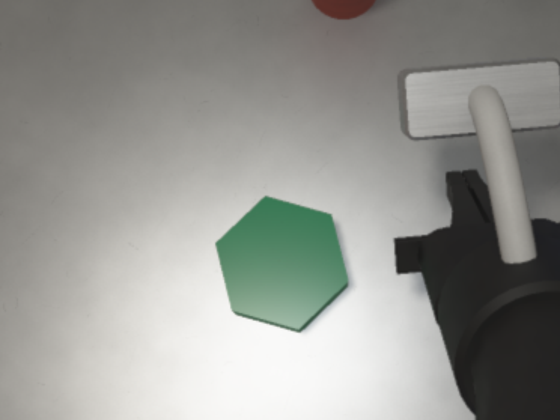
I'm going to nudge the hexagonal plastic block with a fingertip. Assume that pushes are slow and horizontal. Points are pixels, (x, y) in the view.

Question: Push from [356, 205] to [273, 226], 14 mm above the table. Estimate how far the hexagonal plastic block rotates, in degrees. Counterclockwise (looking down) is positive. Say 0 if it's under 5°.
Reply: 17
